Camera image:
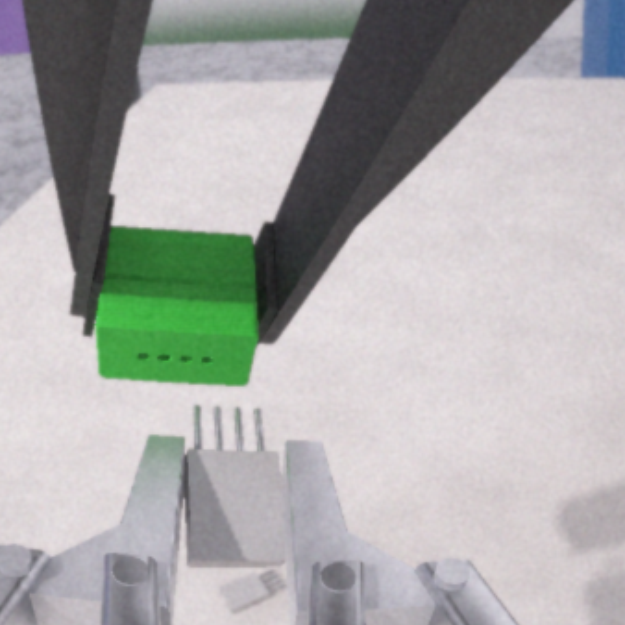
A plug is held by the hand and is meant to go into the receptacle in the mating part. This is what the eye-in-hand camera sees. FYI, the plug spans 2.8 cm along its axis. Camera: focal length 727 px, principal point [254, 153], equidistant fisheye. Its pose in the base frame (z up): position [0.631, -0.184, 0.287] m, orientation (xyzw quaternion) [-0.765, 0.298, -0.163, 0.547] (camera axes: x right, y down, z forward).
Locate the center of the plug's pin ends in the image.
[227, 408]
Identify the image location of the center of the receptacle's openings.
[175, 359]
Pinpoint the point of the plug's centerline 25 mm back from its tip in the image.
[237, 548]
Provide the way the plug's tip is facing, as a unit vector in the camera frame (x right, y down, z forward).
[-0.08, -0.68, 0.73]
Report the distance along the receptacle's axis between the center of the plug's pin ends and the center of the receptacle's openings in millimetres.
4.0 mm
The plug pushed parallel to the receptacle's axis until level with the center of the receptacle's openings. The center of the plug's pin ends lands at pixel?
[227, 389]
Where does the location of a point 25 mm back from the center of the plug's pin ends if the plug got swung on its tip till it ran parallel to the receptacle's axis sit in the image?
[229, 544]
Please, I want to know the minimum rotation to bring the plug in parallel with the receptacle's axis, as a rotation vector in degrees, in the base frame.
[-4, 4, -2]
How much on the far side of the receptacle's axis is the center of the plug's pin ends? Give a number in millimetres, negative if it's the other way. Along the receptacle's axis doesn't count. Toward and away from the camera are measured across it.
8.8
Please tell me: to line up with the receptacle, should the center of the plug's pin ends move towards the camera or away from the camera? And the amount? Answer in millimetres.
towards, 8.8 mm
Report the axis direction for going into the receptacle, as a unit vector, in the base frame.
[0.60, 0.74, 0.31]
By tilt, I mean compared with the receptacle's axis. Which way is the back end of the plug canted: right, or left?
It's canted right.
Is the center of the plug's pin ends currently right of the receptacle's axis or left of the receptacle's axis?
right
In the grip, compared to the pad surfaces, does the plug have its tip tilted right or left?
left
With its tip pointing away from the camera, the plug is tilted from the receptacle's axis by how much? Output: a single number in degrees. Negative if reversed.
-5
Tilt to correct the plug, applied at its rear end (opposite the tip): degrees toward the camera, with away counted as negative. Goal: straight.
5°
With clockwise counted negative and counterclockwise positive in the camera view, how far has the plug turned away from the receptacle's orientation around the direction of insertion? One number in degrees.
-7°
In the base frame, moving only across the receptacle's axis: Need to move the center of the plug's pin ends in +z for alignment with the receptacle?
yes
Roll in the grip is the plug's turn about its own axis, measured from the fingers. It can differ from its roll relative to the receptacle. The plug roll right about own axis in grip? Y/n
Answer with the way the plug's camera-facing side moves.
yes
